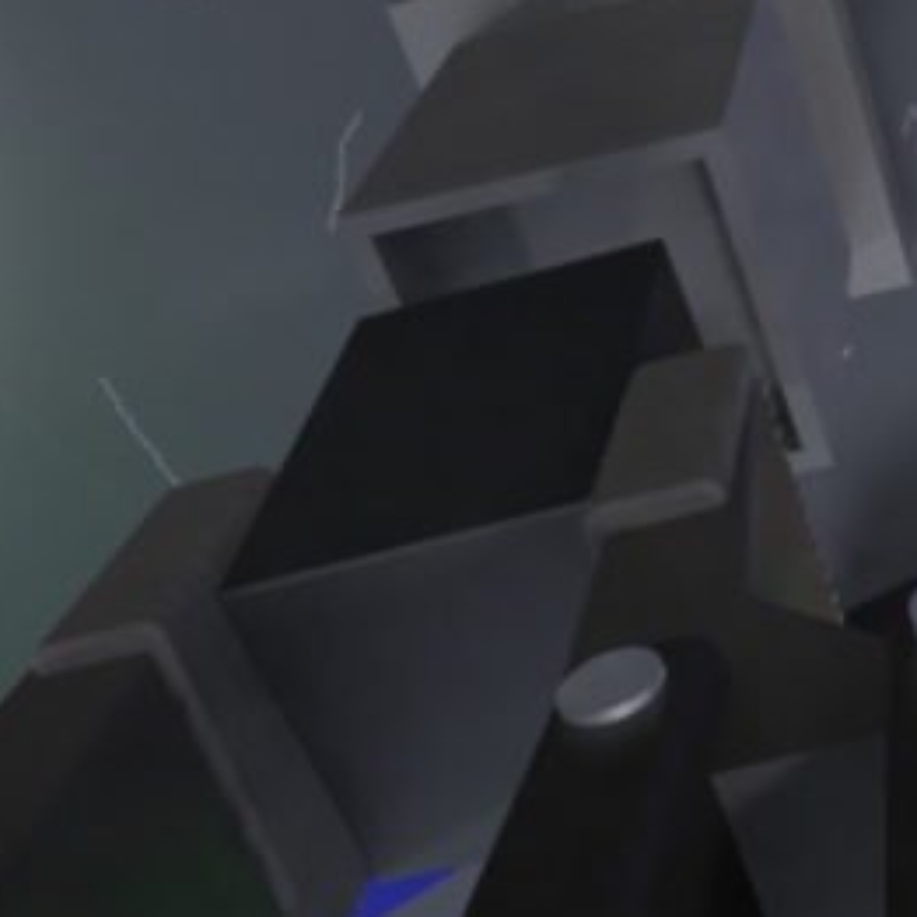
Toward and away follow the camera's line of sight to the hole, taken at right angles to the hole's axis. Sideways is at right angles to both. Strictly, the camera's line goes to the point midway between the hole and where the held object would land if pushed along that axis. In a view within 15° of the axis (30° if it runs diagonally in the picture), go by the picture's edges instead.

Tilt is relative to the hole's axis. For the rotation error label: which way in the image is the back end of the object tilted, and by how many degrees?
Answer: Right, 2°
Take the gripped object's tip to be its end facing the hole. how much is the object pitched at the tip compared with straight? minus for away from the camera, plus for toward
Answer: -2°
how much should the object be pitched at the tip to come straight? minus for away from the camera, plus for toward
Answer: +2°
